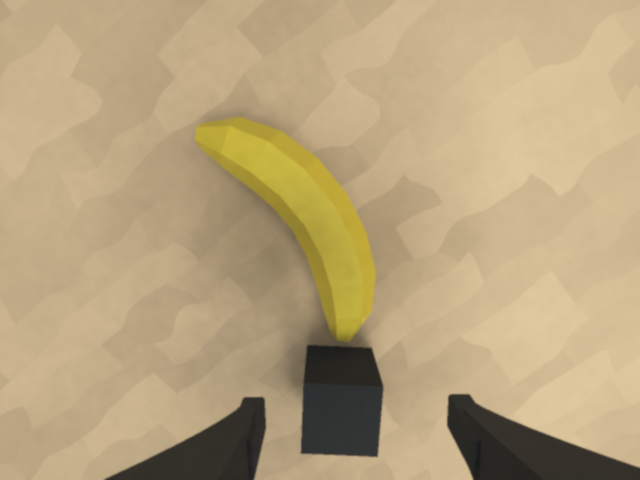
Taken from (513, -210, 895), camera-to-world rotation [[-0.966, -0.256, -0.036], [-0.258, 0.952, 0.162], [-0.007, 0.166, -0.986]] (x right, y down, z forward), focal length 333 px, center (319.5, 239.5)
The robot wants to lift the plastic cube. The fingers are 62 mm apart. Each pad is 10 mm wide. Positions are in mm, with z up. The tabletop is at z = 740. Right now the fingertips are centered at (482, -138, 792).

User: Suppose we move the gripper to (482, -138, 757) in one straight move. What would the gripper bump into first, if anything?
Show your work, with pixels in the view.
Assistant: Path of the gripper's tip: (356, 411) to (348, 358)
Height above the table: 52 mm to 17 mm
Nothing is in the way.
Answer: Nothing
